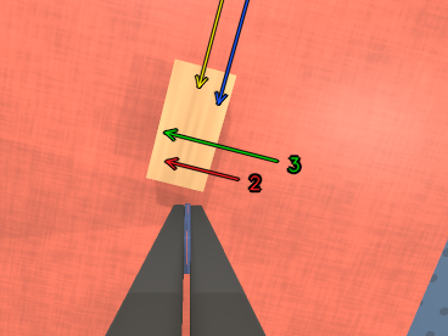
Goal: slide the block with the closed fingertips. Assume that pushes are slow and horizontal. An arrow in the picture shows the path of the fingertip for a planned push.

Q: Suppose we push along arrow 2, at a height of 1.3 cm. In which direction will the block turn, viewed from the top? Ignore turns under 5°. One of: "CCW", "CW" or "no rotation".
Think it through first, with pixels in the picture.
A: The push goes from [238, 179] to [166, 161].
In the picture, it goes mostly left.
The center of mass is at [189, 123].
The push's line passes below the center of mass.
Pushing left, below the center of mass, turns it clockwise.
Answer: CW
